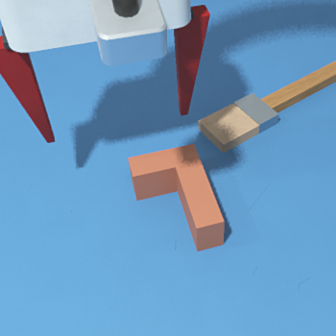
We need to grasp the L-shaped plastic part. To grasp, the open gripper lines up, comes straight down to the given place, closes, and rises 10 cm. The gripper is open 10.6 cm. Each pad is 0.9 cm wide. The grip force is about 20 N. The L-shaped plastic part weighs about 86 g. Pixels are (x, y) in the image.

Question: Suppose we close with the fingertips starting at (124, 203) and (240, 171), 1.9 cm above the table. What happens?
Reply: It's held firmly, and lifts cleanly.
